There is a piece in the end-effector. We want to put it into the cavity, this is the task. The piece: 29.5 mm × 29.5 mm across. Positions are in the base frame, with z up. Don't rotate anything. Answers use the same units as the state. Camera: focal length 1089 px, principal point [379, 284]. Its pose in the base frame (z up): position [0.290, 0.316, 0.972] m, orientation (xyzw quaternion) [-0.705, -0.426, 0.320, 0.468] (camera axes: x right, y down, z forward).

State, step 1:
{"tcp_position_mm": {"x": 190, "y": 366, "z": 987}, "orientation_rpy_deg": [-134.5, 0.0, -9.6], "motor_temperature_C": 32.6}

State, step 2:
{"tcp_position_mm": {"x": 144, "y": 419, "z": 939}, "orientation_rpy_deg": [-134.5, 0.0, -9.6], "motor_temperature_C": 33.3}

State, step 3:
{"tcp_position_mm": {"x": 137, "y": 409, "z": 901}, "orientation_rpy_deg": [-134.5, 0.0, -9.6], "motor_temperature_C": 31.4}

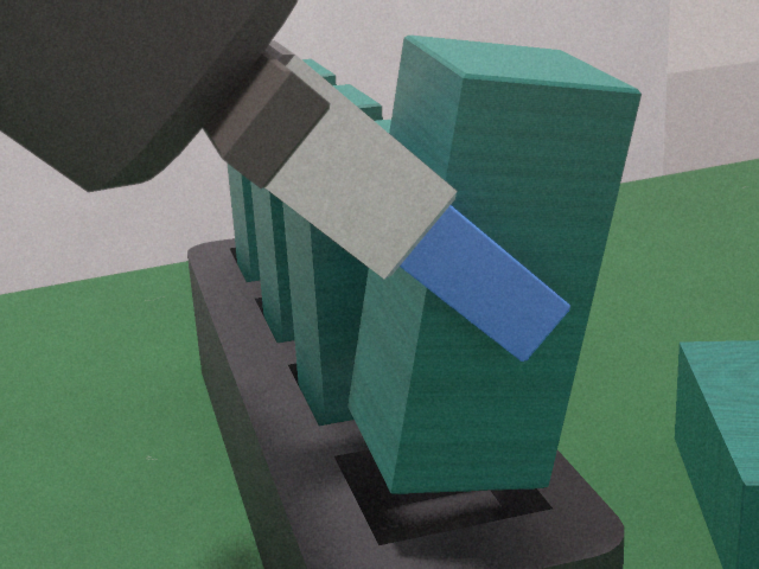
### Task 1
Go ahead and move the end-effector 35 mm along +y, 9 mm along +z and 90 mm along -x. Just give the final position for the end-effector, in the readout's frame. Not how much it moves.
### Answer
{"x": 47, "y": 444, "z": 910}
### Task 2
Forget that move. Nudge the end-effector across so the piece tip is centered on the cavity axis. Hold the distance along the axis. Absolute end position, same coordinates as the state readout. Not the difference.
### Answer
{"x": 132, "y": 410, "z": 901}
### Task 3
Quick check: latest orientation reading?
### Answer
[-134.5, 0.0, -9.6]
